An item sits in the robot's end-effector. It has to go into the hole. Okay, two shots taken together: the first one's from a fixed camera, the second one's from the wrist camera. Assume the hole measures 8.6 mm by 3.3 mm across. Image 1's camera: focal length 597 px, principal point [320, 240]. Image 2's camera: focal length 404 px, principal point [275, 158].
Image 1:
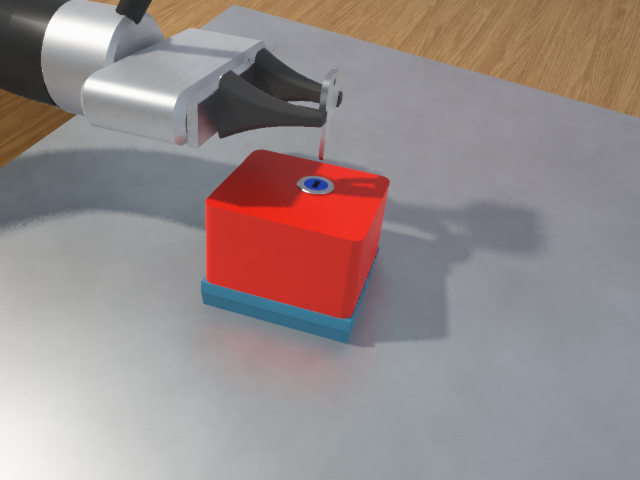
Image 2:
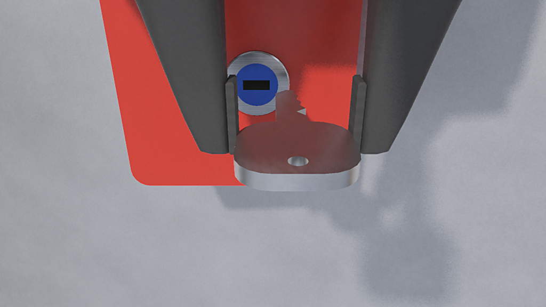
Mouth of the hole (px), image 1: [316, 184]
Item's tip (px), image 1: [322, 159]
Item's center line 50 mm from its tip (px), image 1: [332, 73]
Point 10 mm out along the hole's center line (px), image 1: [317, 168]
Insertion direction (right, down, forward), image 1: [-0.10, 0.83, 0.55]
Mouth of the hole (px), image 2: [256, 85]
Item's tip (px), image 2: [288, 94]
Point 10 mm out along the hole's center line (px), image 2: [255, 94]
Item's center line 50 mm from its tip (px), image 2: [299, 180]
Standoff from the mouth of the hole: 11.3 mm
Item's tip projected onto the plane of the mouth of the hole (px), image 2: [287, 83]
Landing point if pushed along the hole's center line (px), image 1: [320, 176]

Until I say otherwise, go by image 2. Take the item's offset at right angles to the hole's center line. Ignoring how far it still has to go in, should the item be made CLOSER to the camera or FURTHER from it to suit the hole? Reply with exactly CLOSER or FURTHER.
FURTHER

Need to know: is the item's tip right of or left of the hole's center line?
Right

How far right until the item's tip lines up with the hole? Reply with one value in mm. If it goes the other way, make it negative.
-10.1

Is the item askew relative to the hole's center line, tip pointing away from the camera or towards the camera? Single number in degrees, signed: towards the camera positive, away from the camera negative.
0.3

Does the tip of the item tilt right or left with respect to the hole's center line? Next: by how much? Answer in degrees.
Left, 0.3 deg
